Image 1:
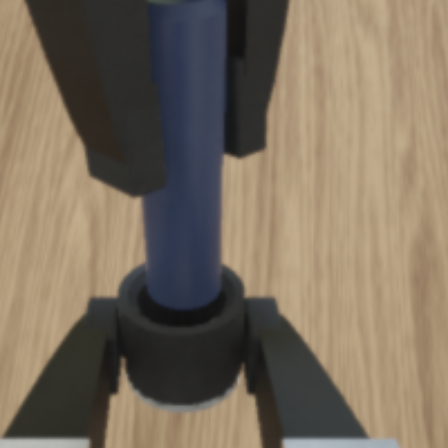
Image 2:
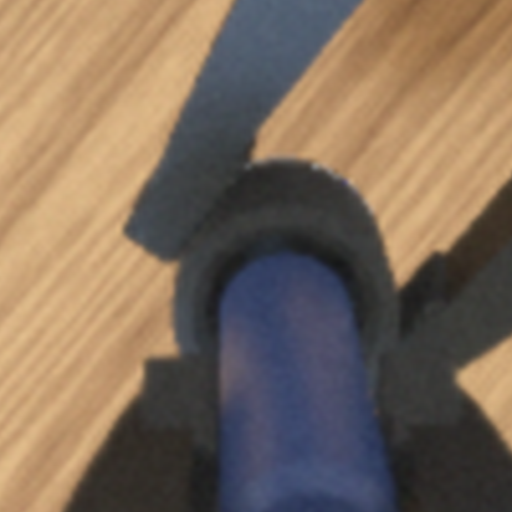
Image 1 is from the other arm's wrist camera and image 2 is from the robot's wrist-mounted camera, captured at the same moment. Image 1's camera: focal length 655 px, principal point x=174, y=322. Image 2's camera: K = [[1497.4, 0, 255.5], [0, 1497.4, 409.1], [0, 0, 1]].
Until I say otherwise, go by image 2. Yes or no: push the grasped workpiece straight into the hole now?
Yes. It's lined up and straight, so slide it straight in.
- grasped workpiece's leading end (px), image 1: x=184, y=292
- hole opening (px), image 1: x=181, y=291
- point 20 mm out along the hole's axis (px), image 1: x=179, y=211
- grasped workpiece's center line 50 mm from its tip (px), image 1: x=178, y=52
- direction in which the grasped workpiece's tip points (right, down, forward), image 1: [0.03, 0.75, 0.66]
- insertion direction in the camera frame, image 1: [0.03, 0.75, 0.66]
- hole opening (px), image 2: x=286, y=317
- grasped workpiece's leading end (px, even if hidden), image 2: x=284, y=311
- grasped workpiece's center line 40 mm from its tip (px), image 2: x=301, y=457
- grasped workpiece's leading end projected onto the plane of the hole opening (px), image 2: x=284, y=310
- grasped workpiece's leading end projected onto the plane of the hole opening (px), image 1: x=184, y=293
